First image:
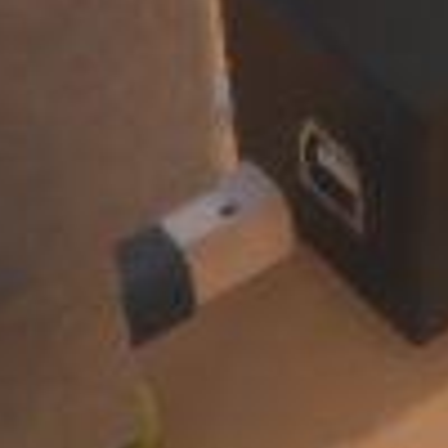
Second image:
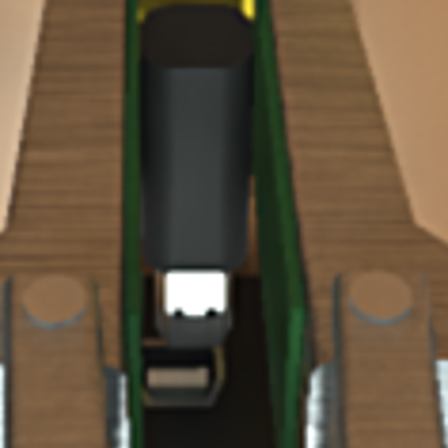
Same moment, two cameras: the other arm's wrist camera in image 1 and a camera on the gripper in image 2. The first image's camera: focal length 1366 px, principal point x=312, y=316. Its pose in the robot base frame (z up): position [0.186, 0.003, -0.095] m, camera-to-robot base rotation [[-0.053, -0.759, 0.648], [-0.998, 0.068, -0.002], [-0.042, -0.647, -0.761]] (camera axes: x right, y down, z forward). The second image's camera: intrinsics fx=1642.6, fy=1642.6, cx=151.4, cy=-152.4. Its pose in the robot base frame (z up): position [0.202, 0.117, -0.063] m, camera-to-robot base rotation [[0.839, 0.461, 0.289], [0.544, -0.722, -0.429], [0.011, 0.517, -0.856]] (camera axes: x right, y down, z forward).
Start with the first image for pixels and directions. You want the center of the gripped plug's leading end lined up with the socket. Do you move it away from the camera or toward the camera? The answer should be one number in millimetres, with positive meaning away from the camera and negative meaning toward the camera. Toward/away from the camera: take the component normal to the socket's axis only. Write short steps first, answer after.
The first image: tip at x=269, y=201, socket at x=330, y=173
The second image: tip at x=193, y=322, socket at x=178, y=372
Let g be the gap along the axis, d the offset away from the first image's camera, and s the offset downward in the first image
s ≈ -0.4 mm
In the first image it looks 6.5 mm out along the axis: 0.91 g + 0.42 d = 6.5
In the second image it looks 1.6 mm across the axis (right is positive): 0.63 d - 0.78 s = 1.6
Solving: g = 6.2 mm, d = 2.0 mm
=> -2.0
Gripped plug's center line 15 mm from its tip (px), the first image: x=138, y=272
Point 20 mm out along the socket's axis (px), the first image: x=156, y=267
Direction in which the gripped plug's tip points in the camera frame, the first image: [0.81, -0.47, 0.36]
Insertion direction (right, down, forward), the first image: [0.81, -0.47, 0.36]
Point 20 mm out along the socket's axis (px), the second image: x=178, y=238
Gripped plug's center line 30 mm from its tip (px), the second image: x=195, y=107
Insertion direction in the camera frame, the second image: [0.01, 0.86, 0.52]
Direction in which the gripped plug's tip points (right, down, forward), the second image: [0.01, 0.86, 0.52]
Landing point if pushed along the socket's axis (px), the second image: x=193, y=362
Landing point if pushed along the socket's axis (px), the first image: x=321, y=173
